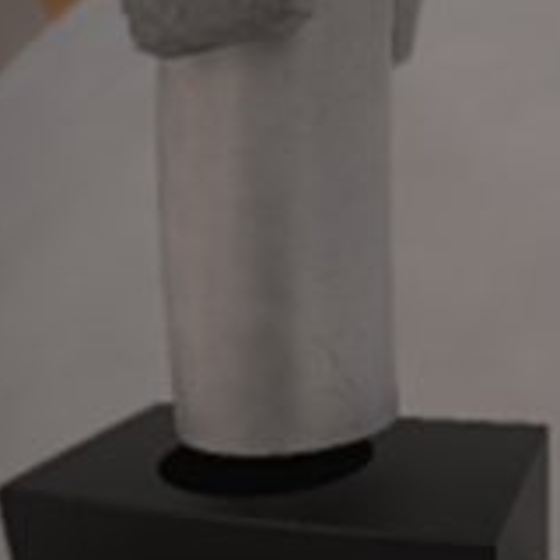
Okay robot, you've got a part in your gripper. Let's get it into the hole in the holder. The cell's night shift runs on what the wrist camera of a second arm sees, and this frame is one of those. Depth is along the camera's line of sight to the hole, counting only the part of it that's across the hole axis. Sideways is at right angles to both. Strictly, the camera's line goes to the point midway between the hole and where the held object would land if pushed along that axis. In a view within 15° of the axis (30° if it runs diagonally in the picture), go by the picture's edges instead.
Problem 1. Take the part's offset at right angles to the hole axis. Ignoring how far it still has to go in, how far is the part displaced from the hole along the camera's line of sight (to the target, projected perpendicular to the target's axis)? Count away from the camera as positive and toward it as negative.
-2 mm
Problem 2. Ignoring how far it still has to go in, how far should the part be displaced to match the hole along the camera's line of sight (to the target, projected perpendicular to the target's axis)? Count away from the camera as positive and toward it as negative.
+2 mm
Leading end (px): (288, 416)
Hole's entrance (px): (265, 456)
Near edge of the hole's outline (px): (267, 496)
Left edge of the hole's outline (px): (157, 465)
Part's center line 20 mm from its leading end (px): (275, 237)
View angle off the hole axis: 72 degrees
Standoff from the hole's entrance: 5 mm
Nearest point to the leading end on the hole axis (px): (261, 414)
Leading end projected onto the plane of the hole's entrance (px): (291, 459)
